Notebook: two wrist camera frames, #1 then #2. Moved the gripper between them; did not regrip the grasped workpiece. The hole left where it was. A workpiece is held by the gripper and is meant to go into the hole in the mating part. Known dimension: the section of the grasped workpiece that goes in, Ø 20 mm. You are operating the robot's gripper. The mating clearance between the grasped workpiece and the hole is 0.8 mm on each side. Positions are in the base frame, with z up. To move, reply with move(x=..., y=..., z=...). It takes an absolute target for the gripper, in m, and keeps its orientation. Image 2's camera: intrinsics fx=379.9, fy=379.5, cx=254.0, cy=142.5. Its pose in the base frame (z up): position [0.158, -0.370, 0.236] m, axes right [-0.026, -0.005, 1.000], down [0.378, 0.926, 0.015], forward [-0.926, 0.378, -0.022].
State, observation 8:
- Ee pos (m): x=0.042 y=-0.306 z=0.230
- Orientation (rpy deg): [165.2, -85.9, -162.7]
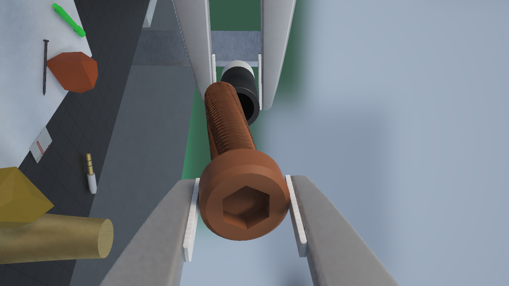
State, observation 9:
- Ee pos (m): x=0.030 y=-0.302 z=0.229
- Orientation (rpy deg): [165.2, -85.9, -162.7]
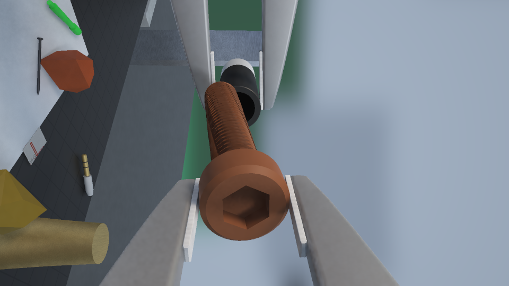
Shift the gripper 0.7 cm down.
move(x=0.030, y=-0.302, z=0.222)

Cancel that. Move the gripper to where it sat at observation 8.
move(x=0.042, y=-0.306, z=0.230)

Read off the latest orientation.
[165.2, -85.9, -162.7]

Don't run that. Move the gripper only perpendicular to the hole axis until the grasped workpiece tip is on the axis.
move(x=0.029, y=-0.291, z=0.239)
